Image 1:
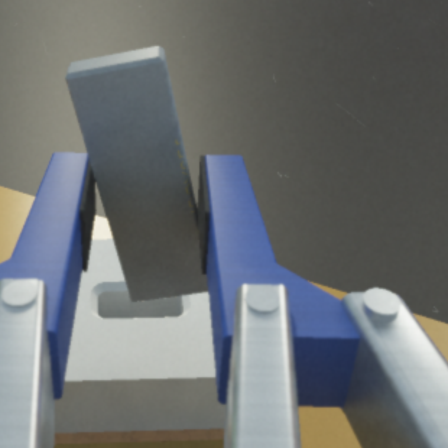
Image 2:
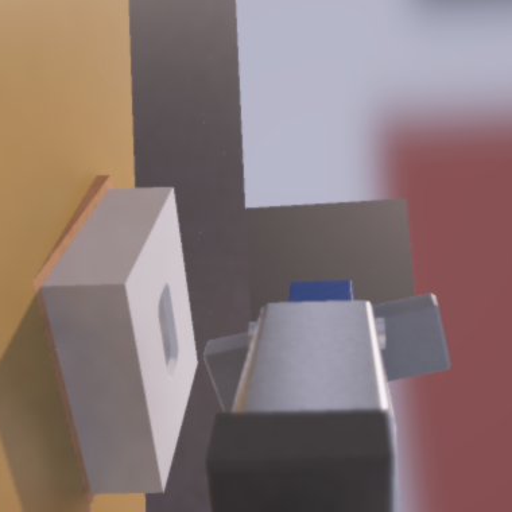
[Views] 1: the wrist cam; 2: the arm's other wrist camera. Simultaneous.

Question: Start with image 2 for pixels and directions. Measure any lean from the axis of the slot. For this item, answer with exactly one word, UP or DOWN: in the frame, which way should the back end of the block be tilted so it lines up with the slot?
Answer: DOWN

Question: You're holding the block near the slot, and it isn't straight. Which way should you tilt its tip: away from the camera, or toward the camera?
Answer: toward

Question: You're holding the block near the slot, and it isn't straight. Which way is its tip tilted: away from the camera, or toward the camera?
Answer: away

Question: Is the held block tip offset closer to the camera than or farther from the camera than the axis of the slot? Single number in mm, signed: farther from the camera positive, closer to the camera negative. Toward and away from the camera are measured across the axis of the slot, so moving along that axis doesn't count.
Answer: -3.7

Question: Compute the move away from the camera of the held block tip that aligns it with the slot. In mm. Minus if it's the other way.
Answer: 3.7

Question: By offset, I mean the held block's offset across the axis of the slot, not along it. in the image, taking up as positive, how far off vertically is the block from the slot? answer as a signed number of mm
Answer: -10.7 mm

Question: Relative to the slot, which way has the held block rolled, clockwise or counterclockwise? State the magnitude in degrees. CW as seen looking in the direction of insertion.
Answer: 4° clockwise

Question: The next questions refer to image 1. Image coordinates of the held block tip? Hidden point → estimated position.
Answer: [171, 289]

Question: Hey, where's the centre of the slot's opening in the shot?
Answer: [140, 298]

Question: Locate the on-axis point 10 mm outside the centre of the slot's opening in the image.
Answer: [140, 264]

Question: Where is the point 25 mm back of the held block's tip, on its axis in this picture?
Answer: [146, 190]

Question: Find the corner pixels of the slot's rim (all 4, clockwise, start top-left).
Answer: [97, 286], [181, 284], [184, 312], [96, 314]

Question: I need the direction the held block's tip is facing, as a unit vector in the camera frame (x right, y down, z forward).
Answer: [0.21, 0.85, 0.48]

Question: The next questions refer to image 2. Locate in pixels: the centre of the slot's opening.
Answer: [168, 331]

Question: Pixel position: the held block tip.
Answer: [214, 378]

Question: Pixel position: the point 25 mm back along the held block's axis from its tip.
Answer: [322, 355]

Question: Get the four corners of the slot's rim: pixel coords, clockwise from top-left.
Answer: [167, 286], [177, 353], [170, 377], [159, 307]

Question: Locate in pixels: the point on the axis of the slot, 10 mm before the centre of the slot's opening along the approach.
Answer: [211, 330]

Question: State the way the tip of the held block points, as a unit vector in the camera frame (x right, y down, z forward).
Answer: [-0.97, 0.22, 0.08]

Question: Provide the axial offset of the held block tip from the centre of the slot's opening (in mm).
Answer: 11.5

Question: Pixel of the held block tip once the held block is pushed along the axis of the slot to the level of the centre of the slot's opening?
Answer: [163, 379]

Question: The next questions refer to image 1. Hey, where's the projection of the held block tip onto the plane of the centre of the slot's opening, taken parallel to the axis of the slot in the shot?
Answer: [170, 329]

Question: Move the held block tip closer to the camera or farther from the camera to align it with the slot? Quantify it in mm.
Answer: 9.1 mm farther

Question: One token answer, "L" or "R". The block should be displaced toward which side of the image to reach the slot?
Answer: L
